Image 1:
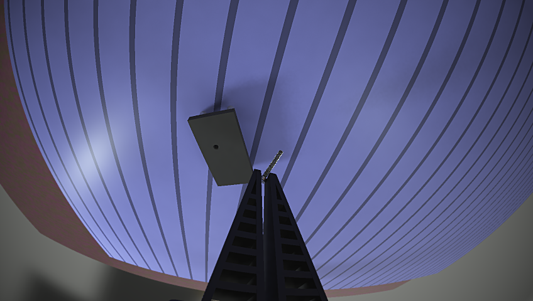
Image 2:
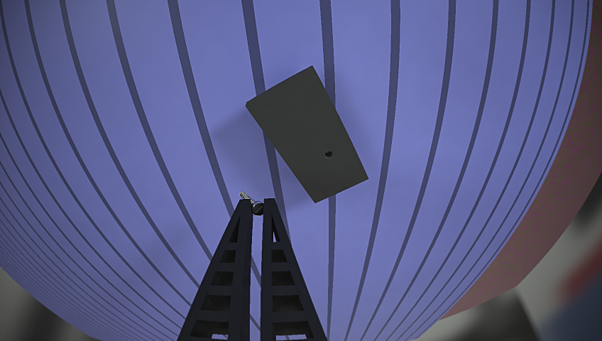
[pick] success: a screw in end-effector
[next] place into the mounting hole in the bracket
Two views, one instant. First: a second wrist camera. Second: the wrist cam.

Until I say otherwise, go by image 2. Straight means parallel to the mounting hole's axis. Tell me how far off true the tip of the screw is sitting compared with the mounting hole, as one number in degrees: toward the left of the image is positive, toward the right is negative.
24°
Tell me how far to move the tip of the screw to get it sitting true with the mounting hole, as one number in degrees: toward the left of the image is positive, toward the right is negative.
-24°
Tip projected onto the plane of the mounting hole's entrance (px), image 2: x=243, y=185
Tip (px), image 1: x=281, y=151
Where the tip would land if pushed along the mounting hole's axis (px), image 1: x=280, y=144
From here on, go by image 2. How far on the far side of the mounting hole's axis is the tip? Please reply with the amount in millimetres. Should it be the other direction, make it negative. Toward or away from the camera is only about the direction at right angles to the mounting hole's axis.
15.3
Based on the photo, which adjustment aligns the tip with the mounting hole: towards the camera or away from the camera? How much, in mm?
Towards, 15.3 mm
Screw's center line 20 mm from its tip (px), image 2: x=255, y=206
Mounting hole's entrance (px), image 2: x=328, y=154
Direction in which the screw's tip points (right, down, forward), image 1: [0.52, -0.72, 0.46]
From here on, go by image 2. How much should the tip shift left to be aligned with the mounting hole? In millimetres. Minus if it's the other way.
-41.3
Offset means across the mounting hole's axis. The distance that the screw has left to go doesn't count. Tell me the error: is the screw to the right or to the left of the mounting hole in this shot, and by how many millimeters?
To the left, 41.3 millimeters
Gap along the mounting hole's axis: 6.8 mm
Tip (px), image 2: x=242, y=194
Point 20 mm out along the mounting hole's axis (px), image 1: x=210, y=167
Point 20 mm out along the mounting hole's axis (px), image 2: x=337, y=182
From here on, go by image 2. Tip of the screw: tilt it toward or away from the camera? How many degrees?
Toward, 25°
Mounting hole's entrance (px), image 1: x=216, y=147
